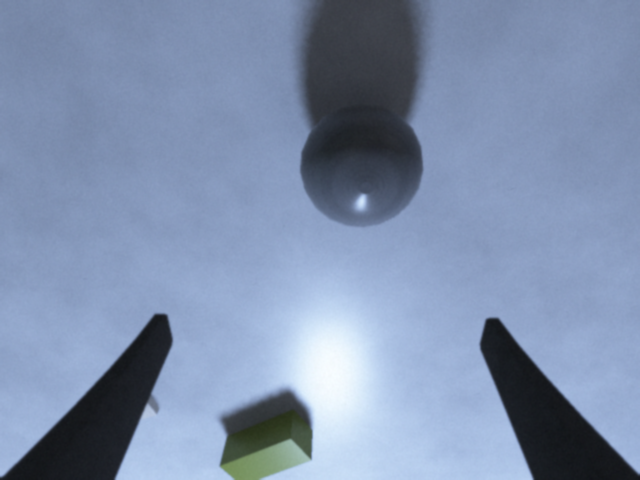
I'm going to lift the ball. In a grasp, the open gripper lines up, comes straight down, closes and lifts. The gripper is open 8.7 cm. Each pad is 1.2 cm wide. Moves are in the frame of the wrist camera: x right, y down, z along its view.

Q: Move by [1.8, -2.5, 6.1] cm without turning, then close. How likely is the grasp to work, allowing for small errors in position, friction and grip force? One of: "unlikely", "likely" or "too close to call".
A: unlikely
